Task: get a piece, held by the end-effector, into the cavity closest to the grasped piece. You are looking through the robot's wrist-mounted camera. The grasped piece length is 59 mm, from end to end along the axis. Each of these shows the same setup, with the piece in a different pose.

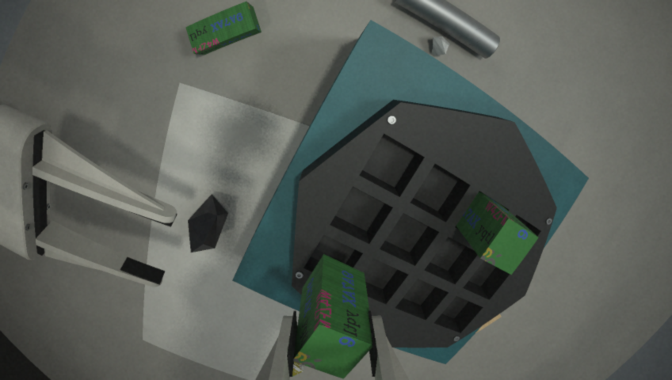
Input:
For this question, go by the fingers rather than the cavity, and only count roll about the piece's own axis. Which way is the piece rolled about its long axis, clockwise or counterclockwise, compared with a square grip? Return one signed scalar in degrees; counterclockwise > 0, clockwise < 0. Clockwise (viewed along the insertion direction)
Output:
-29
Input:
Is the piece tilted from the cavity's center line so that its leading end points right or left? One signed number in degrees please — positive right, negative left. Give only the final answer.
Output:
0
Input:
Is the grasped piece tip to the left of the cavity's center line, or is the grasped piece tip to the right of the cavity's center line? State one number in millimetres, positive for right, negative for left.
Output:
0
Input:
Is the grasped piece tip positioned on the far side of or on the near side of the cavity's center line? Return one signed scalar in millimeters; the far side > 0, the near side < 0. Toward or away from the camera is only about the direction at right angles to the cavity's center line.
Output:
0
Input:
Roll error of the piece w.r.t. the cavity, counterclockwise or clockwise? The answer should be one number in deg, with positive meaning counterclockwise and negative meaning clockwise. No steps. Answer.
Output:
0
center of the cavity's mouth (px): [332, 261]

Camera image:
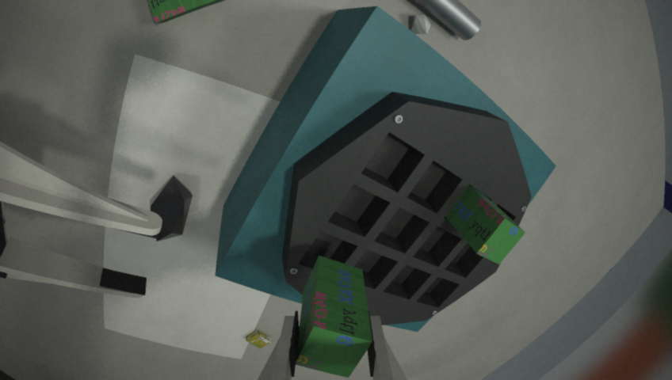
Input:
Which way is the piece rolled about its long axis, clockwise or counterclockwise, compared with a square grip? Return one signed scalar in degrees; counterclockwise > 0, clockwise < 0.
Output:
-21
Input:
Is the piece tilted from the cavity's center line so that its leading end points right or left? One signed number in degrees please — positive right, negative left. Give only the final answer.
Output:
9
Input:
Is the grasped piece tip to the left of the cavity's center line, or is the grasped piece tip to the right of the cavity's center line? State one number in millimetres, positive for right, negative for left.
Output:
-2
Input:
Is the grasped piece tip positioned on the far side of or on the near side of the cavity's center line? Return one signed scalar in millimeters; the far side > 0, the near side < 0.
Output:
-1
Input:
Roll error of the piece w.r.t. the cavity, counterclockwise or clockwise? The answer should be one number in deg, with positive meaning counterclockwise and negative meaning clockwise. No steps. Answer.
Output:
11
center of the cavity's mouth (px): [328, 255]

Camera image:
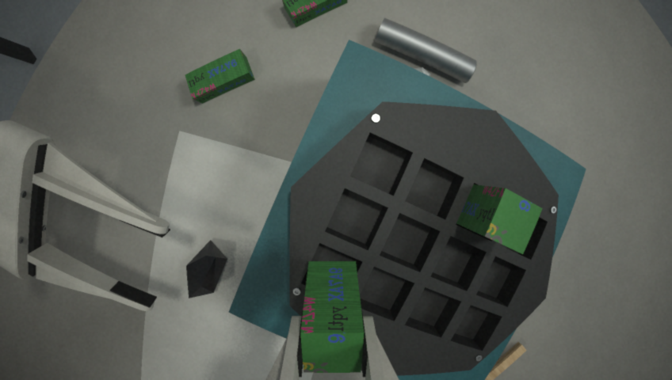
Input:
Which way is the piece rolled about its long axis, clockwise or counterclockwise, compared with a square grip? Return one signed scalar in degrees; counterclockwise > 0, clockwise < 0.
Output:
0
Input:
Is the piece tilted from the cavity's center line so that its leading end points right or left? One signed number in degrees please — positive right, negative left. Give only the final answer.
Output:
-1
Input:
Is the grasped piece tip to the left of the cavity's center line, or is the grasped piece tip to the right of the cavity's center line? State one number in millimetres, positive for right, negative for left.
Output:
1
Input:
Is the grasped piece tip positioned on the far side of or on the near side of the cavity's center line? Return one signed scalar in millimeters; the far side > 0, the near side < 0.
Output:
2
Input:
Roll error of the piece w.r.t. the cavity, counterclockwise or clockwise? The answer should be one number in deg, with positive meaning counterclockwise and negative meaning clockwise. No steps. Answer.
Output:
24
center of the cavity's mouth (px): [331, 272]

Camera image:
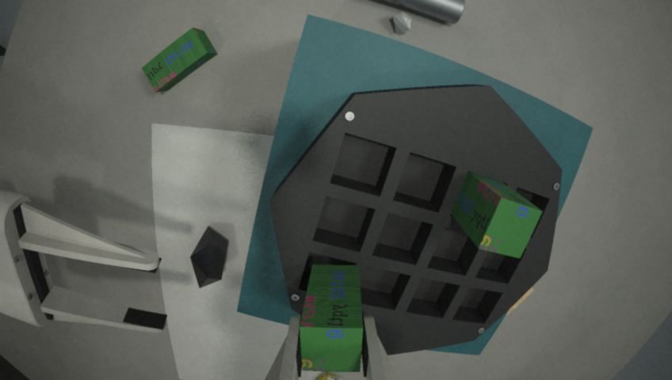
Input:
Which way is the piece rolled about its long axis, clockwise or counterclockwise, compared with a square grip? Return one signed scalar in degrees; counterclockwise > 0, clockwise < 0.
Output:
0
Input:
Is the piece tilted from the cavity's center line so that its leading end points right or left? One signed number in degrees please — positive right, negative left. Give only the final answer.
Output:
2
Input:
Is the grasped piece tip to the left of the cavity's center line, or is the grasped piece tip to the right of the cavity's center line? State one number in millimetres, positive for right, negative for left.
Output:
5
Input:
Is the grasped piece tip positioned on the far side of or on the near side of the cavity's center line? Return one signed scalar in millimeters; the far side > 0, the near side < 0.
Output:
2
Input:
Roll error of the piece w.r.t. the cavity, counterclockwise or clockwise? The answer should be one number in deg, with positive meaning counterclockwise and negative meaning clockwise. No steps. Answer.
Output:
16
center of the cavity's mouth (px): [326, 276]

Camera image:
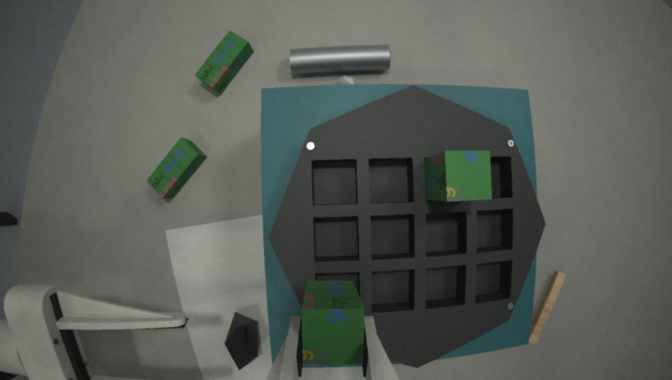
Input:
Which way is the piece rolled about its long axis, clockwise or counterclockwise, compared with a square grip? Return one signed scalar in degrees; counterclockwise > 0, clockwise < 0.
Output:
0
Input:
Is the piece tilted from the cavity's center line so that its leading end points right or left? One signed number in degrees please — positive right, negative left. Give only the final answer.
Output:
-2
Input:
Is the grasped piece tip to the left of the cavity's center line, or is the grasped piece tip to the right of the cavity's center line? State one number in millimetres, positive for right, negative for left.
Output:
-4
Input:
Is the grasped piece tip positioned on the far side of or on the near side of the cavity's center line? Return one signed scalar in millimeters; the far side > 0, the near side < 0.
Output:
1
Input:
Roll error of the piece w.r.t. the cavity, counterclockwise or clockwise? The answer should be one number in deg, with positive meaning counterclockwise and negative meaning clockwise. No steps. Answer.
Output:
-2
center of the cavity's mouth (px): [337, 293]

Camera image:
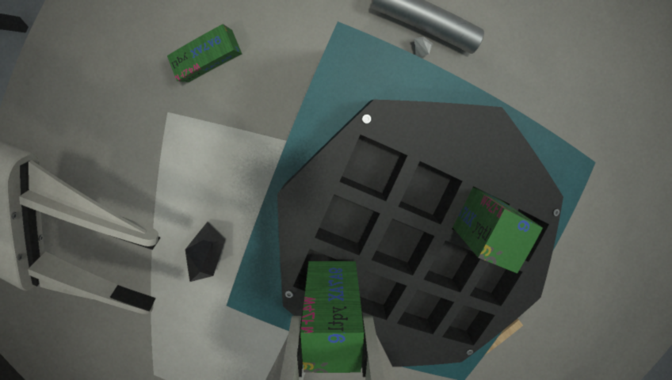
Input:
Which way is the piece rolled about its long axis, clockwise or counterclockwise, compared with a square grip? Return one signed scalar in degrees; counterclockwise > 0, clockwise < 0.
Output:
0
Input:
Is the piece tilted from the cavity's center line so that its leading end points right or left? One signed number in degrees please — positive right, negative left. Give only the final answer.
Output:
-2
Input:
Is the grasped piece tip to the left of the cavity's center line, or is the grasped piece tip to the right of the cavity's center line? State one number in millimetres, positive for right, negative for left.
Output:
6
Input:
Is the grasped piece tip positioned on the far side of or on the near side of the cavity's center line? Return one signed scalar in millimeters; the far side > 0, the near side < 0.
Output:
-1
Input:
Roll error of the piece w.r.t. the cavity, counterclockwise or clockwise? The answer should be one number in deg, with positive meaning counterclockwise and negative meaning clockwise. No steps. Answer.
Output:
23
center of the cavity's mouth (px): [322, 276]

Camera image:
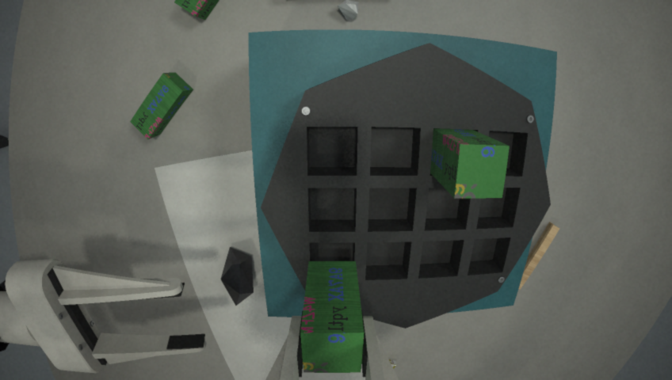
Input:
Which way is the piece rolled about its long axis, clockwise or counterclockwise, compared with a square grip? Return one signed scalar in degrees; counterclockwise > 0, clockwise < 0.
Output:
0
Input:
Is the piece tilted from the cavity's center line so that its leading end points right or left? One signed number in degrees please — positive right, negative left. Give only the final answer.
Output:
0
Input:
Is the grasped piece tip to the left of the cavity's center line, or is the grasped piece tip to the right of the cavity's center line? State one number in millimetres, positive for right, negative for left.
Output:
0
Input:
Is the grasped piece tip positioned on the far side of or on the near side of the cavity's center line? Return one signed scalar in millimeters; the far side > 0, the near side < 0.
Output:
0
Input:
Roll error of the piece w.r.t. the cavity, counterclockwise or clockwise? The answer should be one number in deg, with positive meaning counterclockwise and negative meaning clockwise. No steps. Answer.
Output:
0
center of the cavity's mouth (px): [332, 262]

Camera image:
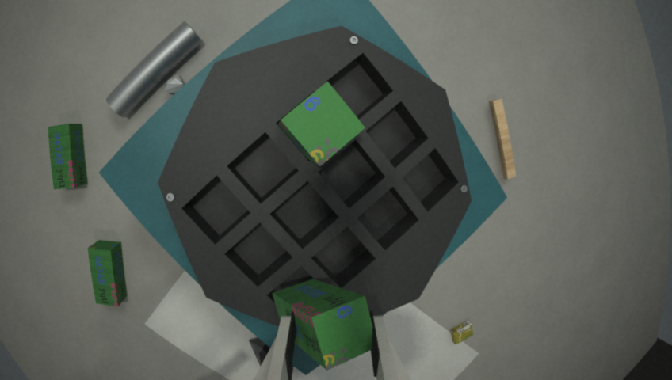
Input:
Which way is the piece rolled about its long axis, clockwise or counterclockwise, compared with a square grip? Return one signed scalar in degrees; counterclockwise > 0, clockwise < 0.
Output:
15
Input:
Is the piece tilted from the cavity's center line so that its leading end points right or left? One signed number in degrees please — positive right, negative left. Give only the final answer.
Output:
-18
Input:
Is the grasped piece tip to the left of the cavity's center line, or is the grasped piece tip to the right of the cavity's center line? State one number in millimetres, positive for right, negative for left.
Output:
-2
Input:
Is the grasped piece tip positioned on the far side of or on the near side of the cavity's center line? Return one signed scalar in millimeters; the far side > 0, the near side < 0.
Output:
3
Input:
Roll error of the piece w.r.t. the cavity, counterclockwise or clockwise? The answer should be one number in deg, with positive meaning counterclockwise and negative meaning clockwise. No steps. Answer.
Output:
-30
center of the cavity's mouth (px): [299, 296]
